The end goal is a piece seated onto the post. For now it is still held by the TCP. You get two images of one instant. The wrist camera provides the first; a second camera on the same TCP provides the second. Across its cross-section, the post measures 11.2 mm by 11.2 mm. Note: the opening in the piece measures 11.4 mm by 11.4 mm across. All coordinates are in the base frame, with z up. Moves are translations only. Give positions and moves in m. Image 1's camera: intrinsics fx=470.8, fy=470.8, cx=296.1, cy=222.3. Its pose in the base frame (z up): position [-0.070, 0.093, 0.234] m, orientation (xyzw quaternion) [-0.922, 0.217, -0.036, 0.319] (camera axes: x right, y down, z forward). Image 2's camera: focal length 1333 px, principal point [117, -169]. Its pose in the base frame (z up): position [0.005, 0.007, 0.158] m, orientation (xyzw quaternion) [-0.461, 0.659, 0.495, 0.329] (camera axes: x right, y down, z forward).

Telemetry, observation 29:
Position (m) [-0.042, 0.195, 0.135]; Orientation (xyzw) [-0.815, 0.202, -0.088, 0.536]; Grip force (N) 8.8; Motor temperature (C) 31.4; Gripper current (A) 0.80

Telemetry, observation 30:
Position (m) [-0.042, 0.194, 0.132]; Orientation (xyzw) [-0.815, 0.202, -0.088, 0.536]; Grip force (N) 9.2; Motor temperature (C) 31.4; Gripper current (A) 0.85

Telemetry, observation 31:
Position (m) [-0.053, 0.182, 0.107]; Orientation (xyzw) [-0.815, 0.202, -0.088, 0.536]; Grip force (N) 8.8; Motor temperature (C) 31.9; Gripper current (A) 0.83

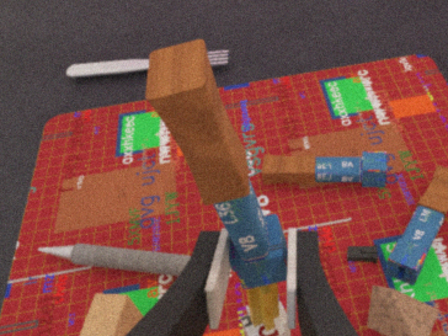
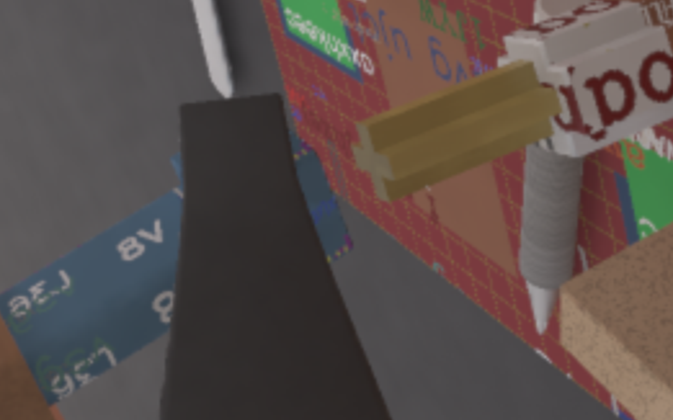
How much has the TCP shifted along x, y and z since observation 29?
[-0.011, -0.013, -0.028]
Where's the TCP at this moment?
[-0.053, 0.182, 0.107]
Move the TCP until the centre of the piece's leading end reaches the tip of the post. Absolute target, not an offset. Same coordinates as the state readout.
[-0.056, 0.182, 0.097]
